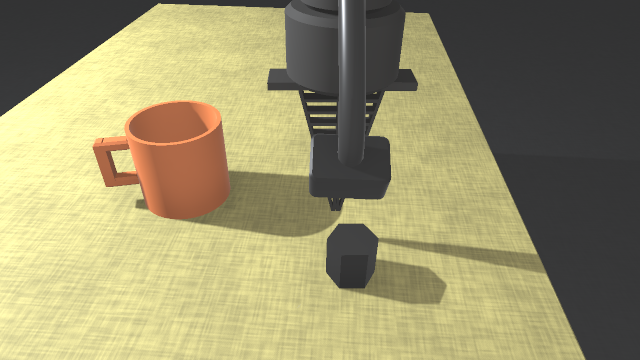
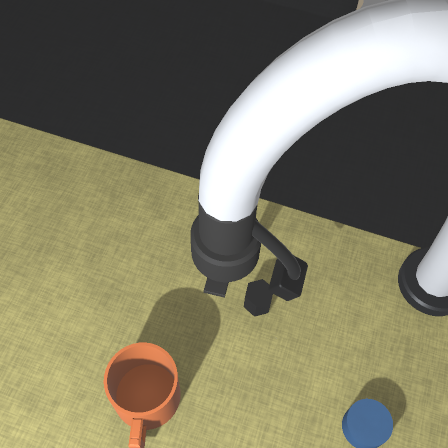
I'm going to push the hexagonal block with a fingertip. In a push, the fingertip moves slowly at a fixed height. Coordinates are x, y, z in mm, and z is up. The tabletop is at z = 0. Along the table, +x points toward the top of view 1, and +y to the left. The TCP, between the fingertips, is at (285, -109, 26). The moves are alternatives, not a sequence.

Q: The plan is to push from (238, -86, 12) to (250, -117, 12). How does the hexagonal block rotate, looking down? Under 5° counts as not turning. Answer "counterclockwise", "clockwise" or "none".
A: clockwise

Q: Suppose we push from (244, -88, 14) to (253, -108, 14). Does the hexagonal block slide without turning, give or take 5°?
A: No

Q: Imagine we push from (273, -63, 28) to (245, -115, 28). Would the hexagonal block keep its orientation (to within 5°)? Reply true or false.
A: true

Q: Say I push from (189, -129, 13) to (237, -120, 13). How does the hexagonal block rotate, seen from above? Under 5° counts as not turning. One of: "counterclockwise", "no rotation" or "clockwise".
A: no rotation

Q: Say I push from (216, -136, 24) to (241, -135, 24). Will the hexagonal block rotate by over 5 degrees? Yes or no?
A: Yes

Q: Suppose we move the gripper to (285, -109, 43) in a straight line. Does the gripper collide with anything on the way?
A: No.
